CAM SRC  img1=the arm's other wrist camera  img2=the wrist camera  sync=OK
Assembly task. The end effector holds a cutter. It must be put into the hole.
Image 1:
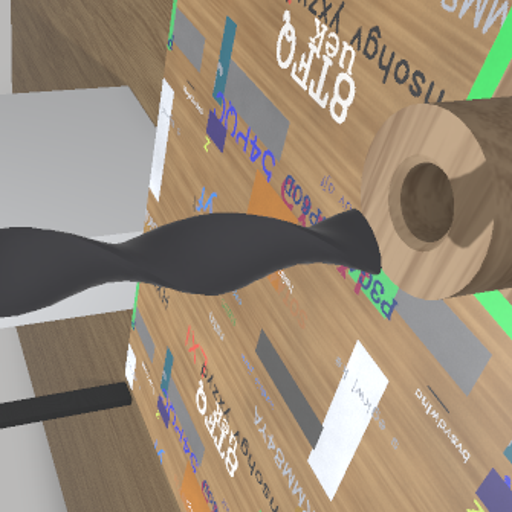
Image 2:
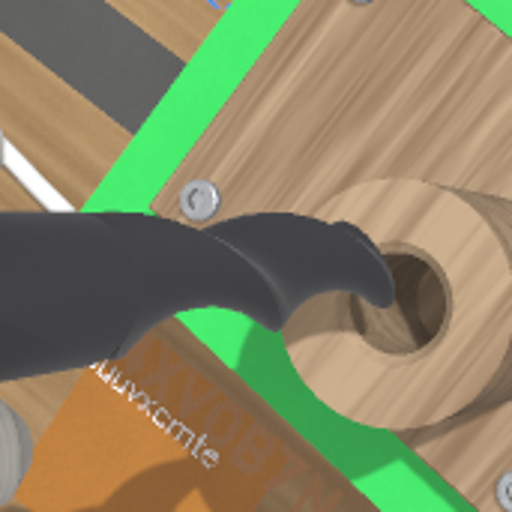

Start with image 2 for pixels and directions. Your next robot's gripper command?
Swing the cutter's rear end 2 degrees up in the image, pivoting on its leading end. Move the cutter 0.4 cm down in the image. Then push it straight in.
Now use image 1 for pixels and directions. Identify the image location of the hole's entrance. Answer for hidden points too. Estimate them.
[419, 203]
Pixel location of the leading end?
[364, 241]
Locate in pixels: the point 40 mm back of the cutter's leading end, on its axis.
[41, 269]
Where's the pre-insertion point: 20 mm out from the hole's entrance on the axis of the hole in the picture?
[274, 221]
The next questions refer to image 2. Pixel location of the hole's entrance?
[393, 303]
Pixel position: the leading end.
[362, 264]
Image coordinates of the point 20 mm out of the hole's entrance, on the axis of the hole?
[311, 307]
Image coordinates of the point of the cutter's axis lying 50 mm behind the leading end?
[48, 291]
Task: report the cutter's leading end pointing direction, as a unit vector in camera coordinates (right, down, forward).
[0.29, -0.05, 0.96]
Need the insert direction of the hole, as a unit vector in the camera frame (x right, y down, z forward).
[0.29, 0.00, 0.96]
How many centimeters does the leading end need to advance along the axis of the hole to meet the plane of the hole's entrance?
0.8 cm
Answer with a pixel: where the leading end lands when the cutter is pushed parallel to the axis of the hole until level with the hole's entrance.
[393, 265]
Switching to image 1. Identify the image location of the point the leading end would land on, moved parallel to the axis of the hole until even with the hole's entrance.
[421, 233]
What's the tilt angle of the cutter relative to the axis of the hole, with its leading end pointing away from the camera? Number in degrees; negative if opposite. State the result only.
1
